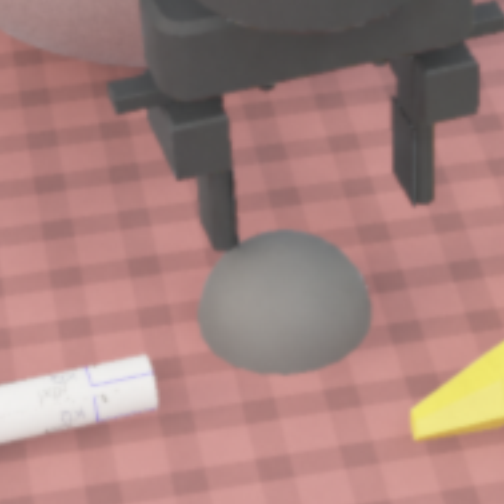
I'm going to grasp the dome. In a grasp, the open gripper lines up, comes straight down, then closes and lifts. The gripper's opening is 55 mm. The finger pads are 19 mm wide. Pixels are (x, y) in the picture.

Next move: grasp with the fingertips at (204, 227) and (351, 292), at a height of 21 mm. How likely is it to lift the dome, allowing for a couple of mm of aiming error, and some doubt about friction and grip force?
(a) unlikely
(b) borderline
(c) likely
a
